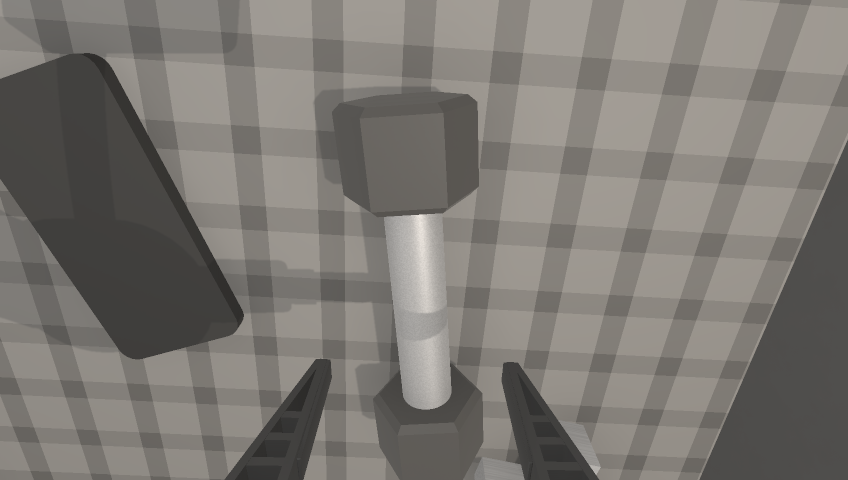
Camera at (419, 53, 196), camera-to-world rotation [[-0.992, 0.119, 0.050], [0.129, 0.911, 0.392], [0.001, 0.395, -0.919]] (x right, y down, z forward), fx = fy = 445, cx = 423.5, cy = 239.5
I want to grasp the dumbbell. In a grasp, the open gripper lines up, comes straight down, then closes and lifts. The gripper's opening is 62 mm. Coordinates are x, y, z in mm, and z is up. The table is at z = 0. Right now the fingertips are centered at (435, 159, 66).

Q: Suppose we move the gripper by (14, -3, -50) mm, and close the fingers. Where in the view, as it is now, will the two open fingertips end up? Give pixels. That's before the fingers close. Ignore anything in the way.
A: (320, 295) and (453, 297)

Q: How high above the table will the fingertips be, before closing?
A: 15 mm

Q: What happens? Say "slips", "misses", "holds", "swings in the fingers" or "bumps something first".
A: holds

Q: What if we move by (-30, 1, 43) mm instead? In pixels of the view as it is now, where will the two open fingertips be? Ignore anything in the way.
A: (410, 463) and (637, 467)

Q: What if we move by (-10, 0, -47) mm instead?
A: (372, 298) and (507, 300)

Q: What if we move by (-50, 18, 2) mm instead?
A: (472, 395) and (640, 398)

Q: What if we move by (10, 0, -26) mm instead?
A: (318, 330) and (467, 333)
